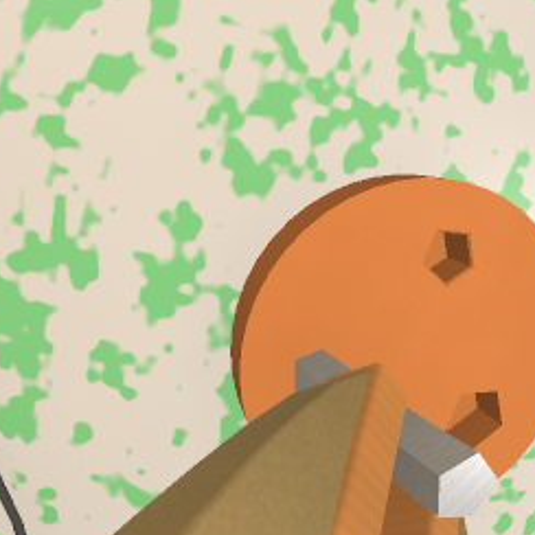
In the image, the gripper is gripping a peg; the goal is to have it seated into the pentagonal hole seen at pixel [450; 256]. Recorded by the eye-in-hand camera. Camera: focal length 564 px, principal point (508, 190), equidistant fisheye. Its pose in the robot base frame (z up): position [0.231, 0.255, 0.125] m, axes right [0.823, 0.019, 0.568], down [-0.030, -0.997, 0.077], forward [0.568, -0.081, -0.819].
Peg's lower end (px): (314, 373)
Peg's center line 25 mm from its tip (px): (371, 419)
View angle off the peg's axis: 30°
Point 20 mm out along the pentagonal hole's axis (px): (499, 273)
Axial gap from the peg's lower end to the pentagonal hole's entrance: 2.9 mm
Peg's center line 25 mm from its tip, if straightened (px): (355, 426)
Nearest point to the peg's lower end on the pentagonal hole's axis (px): (456, 258)
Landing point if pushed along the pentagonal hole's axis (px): (310, 368)
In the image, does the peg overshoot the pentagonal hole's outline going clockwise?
No.
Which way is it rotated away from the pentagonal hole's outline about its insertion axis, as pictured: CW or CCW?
CCW
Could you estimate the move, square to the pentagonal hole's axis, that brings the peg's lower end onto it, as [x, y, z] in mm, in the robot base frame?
[33.8, 21.5, 0.0]
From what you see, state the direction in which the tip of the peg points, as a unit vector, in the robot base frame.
[-0.12, -0.02, -0.99]
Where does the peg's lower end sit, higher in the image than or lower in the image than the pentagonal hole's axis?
Lower
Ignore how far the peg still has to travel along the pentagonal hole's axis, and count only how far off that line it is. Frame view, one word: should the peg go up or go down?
up
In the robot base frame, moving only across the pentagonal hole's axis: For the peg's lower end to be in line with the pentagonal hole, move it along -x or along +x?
+x
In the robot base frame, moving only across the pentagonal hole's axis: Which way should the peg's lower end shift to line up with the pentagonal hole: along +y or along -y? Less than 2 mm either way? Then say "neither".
+y
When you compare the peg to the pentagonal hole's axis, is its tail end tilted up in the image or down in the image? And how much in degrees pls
1° up
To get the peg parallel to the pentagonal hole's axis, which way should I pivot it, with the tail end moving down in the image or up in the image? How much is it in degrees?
1° down
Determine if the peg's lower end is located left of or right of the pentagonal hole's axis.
Left
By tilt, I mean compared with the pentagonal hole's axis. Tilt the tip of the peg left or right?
Right
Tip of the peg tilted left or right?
Left
